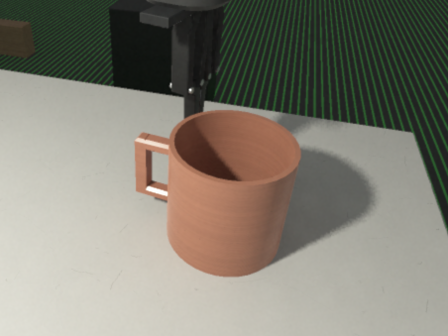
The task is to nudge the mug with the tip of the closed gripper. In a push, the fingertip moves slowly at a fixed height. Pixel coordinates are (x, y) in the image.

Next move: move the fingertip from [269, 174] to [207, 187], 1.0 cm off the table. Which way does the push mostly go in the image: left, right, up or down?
left

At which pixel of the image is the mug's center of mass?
[218, 195]

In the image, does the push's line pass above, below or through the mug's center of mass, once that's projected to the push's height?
Above it

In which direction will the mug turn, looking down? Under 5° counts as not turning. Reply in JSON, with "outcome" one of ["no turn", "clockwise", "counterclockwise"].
{"outcome": "counterclockwise"}
